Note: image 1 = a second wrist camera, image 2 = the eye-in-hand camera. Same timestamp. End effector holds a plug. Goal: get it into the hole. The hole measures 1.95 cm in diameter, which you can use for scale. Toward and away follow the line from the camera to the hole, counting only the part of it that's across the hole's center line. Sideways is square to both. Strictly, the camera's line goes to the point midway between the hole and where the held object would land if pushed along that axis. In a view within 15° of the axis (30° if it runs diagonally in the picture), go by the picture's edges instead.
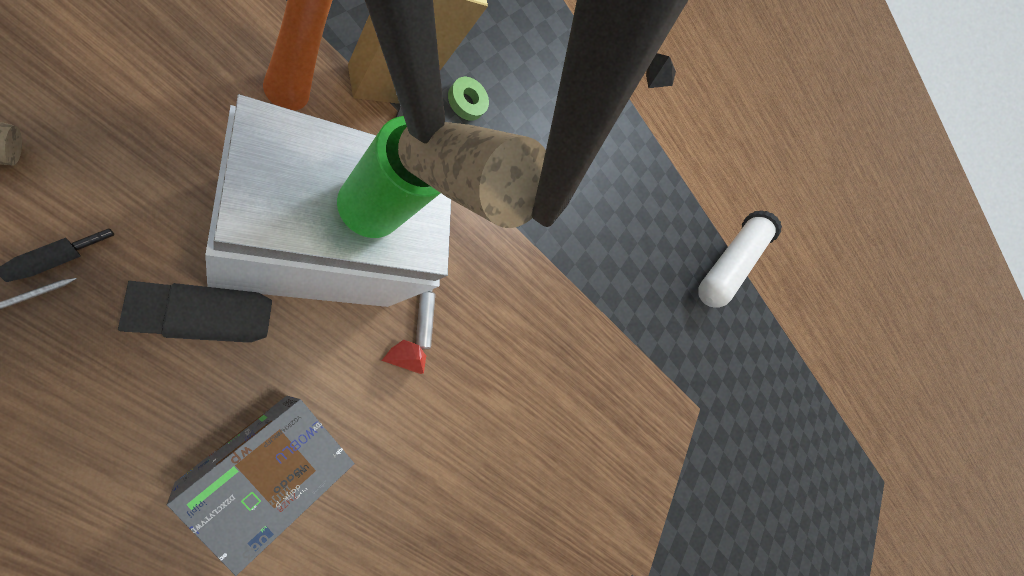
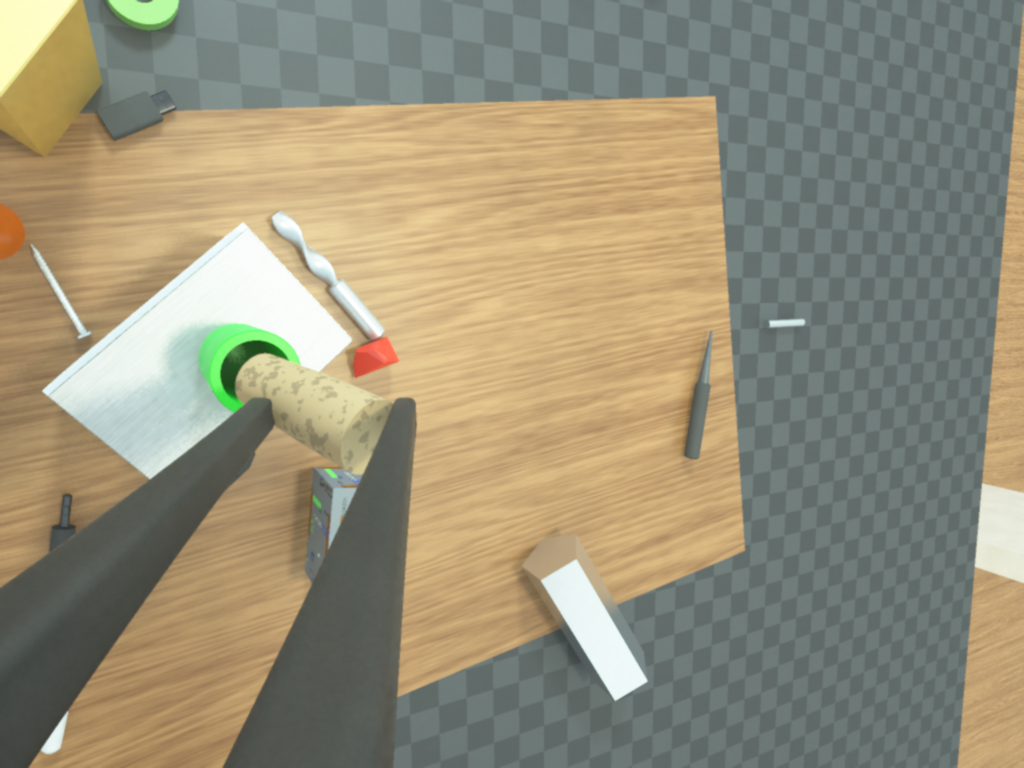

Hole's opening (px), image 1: [418, 155]
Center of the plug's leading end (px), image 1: [423, 148]
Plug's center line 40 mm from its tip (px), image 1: [508, 180]
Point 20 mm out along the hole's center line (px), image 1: [447, 124]
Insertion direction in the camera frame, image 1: [-0.54, 0.17, 0.82]
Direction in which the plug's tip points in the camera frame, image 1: [-0.60, -0.38, 0.70]
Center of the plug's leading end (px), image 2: [259, 380]
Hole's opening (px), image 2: [256, 374]
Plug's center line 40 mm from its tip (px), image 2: [362, 432]
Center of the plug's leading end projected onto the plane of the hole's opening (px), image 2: [256, 377]
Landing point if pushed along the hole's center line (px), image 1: [415, 157]
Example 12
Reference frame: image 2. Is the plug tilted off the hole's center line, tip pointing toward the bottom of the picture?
No
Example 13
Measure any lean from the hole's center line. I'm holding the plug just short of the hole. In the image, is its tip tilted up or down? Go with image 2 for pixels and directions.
Up
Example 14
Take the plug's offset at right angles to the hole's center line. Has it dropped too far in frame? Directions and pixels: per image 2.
Yes
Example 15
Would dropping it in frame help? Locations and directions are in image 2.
No
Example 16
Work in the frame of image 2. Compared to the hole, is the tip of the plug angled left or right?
Left.
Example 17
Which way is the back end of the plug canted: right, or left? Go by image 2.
It's canted right.
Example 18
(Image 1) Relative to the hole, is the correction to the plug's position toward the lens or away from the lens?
Away from the lens
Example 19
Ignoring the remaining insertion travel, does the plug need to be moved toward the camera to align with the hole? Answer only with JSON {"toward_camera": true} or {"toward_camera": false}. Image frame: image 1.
{"toward_camera": false}
